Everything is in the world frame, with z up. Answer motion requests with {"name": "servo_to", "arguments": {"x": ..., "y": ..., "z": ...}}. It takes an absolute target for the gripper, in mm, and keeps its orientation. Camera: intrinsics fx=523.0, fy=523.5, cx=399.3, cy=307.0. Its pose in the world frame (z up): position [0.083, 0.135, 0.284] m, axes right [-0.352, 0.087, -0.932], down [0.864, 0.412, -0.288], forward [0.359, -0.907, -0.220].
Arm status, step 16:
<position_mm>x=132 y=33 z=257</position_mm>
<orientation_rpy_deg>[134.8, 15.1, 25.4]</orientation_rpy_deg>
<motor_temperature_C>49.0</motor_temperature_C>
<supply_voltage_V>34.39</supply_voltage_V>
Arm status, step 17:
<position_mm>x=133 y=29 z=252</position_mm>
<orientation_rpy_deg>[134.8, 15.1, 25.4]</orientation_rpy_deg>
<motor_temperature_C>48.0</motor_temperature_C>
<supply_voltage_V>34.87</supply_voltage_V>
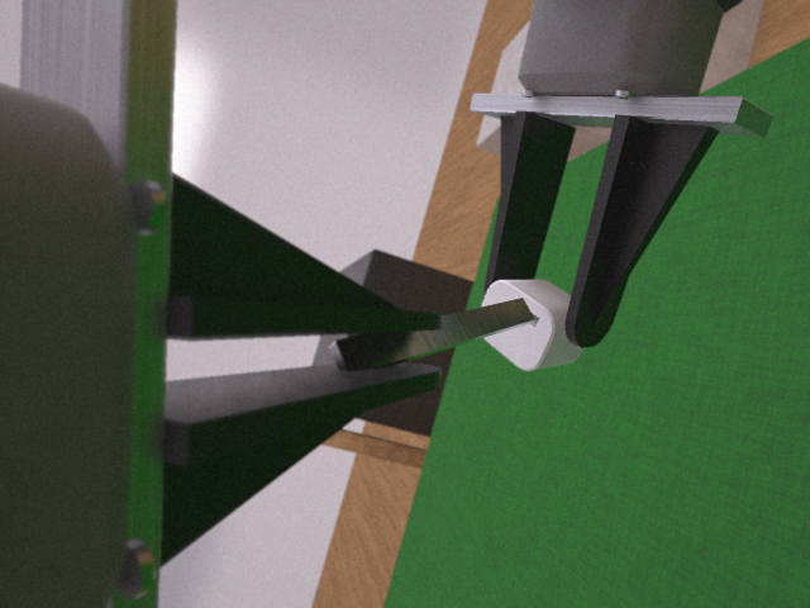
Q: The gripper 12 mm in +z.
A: {"name": "servo_to", "arguments": {"x": 133, "y": 29, "z": 264}}
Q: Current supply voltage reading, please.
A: 34.87 V
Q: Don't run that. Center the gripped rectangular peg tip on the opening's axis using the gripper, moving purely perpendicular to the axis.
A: {"name": "servo_to", "arguments": {"x": 139, "y": 24, "z": 254}}
